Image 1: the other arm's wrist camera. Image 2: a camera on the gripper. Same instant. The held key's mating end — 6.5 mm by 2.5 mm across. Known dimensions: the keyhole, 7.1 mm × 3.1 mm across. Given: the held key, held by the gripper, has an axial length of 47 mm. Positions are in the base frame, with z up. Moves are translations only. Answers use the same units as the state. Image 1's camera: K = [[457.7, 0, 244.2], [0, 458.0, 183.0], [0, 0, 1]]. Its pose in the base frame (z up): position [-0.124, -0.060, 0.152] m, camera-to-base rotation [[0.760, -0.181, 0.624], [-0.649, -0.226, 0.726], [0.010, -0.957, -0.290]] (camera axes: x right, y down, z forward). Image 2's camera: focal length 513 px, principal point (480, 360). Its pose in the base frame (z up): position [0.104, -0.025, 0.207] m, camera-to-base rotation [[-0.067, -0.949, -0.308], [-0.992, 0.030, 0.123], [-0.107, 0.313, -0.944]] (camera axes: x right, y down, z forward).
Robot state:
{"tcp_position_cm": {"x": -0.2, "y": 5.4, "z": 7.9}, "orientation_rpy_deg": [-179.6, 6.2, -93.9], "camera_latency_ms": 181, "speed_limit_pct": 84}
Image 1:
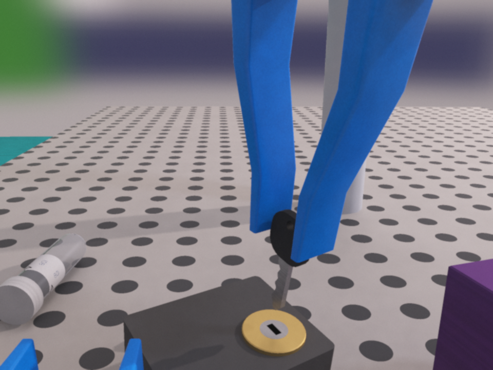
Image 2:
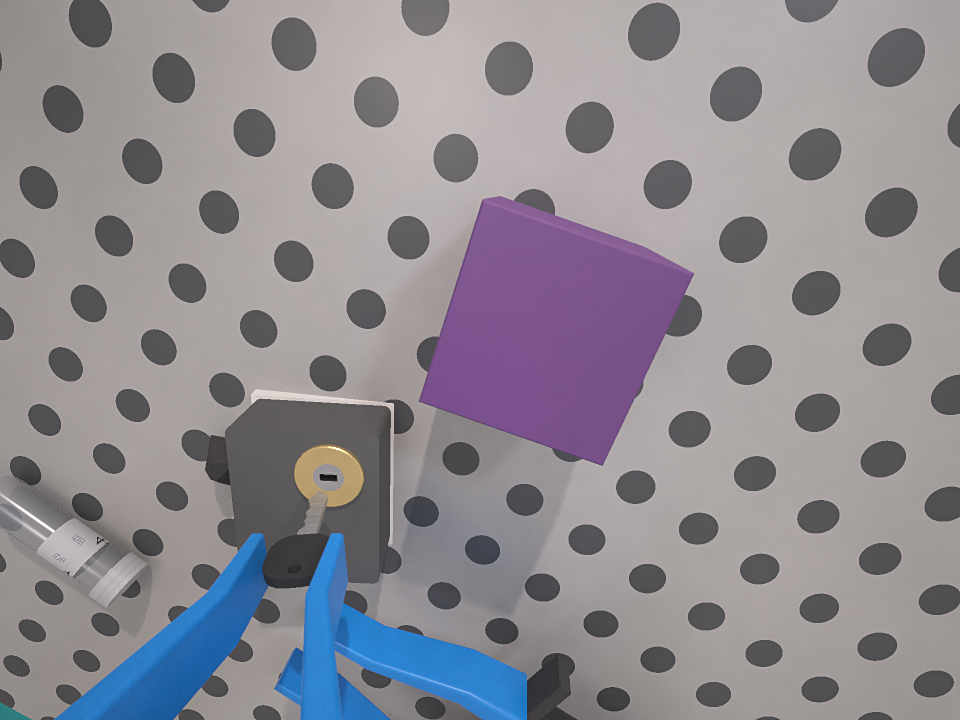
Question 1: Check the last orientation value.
[-179.6, 6.2, -93.9]
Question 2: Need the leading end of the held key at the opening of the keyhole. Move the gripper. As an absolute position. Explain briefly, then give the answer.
Now at {"x": -0.2, "y": 5.4, "z": 7.9}
Move by {"x": 0.0, "y": 0.1, "z": -1.1}
x: -0.2 + 0.0 = -0.2
y: 5.4 + 0.1 = 5.5
z: 7.9 - 1.1 = 6.8
=> {"x": -0.2, "y": 5.5, "z": 6.8}
